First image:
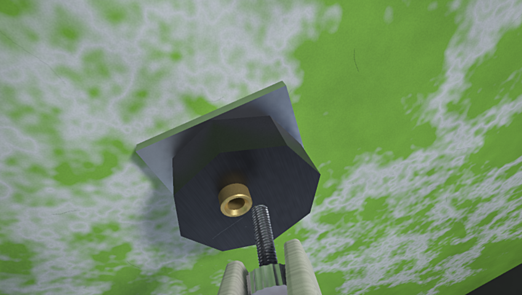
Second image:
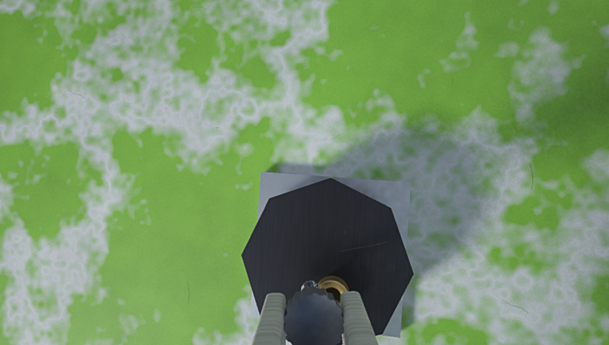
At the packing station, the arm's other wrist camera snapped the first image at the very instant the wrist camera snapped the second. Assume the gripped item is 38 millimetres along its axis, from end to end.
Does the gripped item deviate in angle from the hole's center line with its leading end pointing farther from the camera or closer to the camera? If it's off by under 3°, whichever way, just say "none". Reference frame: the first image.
Closer

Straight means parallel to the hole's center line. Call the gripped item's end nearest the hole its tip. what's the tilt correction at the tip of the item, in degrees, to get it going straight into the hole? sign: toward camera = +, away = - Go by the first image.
-4°

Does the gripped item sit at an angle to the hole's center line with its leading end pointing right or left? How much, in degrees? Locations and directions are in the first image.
Right, 8°

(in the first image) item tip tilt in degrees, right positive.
8

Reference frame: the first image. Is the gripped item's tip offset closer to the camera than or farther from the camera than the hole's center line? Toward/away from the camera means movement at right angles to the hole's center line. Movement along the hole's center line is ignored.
Farther
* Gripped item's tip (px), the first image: (259, 209)
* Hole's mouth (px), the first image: (236, 206)
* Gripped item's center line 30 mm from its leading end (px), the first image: (270, 273)
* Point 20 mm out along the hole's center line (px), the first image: (246, 242)
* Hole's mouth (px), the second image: (331, 298)
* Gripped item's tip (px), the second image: (310, 289)
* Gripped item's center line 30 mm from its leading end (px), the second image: (313, 315)
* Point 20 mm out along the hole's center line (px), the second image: (328, 317)
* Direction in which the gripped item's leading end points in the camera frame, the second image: [-0.01, 0.06, 1.00]
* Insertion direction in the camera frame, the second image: [0.14, 0.02, 0.99]
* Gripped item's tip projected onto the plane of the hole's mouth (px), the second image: (311, 286)
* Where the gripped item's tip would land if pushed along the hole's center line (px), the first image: (257, 203)

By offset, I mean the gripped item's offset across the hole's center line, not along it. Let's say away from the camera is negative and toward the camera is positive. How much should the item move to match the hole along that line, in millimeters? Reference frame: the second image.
-2.3 mm

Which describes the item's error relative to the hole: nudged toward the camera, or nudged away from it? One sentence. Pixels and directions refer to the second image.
It's nudged toward the camera.
